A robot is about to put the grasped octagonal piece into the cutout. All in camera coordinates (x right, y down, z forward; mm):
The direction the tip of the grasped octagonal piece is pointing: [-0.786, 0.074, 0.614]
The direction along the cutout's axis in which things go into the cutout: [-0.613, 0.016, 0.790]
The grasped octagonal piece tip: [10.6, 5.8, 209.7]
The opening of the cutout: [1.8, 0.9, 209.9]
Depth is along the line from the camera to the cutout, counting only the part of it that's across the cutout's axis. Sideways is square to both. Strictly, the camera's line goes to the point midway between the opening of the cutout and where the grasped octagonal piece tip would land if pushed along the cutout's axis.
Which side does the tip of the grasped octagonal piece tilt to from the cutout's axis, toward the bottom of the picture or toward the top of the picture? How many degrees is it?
down, 3.4°

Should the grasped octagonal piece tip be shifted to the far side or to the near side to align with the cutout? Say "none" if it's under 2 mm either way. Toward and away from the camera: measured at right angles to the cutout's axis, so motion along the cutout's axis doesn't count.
near side

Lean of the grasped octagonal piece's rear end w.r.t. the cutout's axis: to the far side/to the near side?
far side

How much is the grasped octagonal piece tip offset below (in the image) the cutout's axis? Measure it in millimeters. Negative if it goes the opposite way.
+5.0
